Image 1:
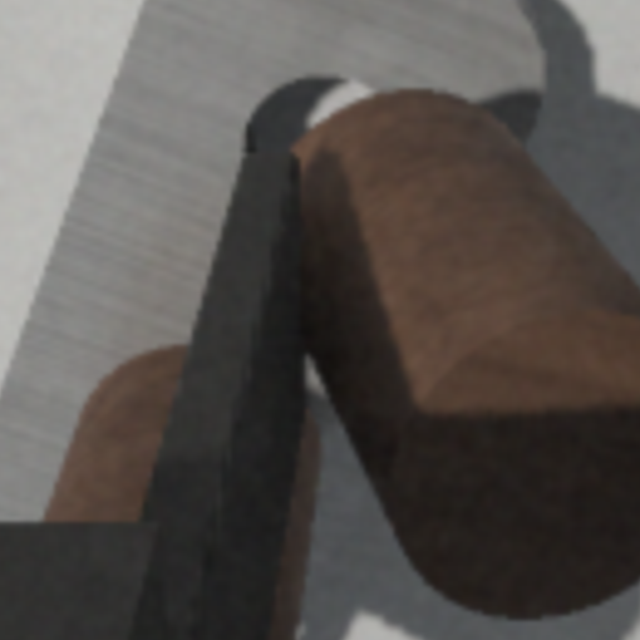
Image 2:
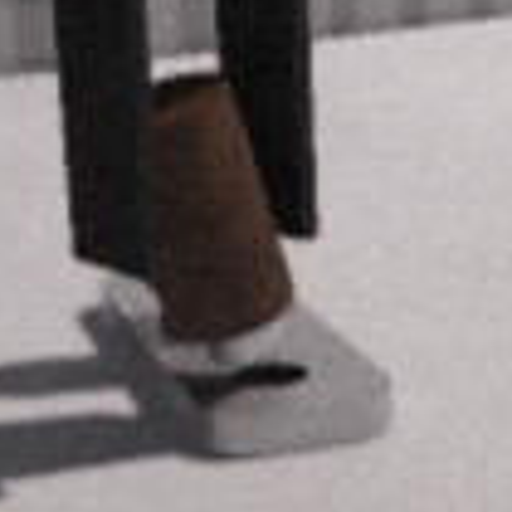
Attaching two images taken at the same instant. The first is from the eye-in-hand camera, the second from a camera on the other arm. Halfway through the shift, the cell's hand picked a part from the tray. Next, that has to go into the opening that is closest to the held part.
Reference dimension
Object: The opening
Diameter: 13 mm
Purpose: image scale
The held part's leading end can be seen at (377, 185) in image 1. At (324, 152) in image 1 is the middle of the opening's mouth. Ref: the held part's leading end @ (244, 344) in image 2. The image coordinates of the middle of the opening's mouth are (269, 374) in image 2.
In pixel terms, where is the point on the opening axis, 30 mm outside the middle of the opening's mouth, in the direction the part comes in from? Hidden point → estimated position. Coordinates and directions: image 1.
(291, 327)

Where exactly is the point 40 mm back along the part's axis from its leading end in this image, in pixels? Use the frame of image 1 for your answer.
(547, 447)

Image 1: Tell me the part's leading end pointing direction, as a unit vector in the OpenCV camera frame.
[-0.30, -0.38, 0.87]

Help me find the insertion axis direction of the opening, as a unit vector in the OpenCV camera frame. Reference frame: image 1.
[0.00, -0.39, 0.92]

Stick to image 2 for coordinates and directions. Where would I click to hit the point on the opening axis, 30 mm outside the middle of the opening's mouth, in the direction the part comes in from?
(259, 193)

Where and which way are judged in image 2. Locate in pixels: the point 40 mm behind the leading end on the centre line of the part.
(165, 117)

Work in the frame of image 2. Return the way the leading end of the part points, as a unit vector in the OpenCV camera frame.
[0.28, 0.86, 0.44]

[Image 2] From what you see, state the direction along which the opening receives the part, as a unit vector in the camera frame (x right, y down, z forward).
[0.05, 0.96, 0.27]

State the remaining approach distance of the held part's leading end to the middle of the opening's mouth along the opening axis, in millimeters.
6.2 mm

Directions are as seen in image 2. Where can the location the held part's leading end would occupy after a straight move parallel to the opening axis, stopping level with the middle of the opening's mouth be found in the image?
(247, 381)

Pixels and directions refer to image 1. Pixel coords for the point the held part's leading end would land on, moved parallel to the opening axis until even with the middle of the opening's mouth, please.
(381, 153)

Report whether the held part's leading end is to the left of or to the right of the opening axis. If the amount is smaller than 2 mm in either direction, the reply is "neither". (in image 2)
Left

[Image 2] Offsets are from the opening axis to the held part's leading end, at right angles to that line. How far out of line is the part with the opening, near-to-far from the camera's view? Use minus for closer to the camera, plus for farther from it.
-2.7 mm

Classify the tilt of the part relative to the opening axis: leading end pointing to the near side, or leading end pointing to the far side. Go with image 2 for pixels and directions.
Far side

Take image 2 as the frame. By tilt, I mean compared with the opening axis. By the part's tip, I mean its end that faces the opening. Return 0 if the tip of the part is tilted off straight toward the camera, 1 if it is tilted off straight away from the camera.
1
